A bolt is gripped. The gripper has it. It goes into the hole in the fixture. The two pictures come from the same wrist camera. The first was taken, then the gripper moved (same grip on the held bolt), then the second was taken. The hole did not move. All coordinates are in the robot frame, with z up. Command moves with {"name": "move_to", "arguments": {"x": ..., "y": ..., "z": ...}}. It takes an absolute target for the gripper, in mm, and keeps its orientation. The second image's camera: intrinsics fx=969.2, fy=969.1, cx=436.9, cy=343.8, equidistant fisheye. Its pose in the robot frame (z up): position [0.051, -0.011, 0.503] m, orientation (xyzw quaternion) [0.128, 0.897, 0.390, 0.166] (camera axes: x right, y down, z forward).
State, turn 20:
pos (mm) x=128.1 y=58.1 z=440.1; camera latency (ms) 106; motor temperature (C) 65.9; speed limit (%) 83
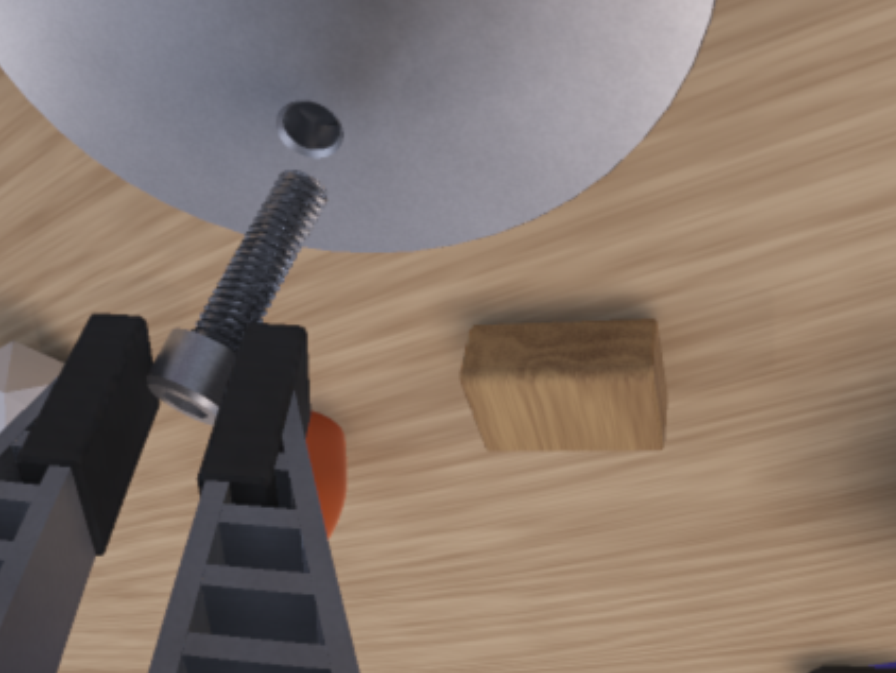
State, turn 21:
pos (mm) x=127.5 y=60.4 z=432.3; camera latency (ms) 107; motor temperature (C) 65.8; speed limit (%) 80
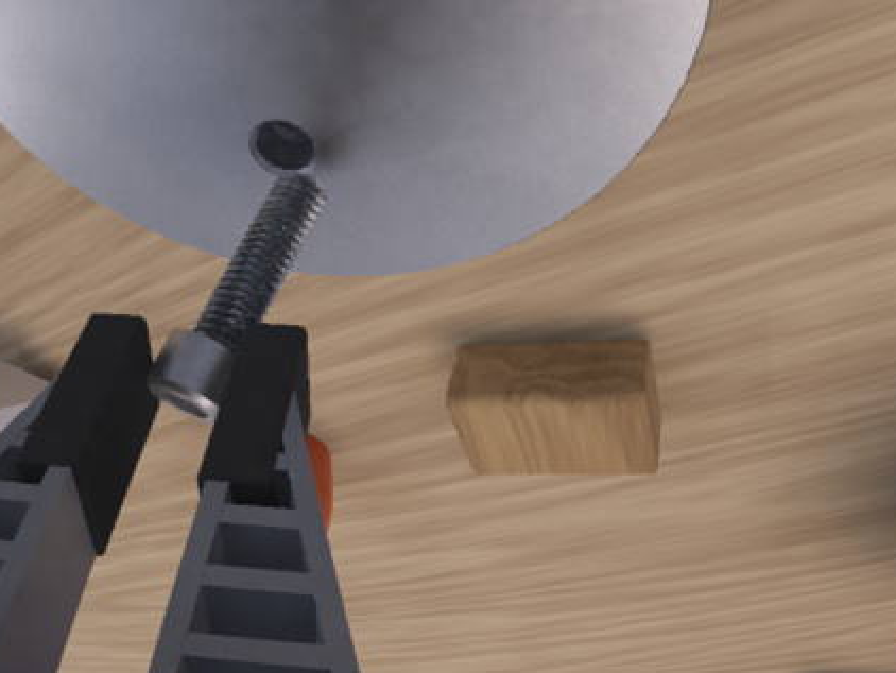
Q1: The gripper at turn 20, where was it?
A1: x=128.1 y=58.1 z=440.1
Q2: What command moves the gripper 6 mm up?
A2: {"name": "move_to", "arguments": {"x": 127.5, "y": 60.4, "z": 438.3}}
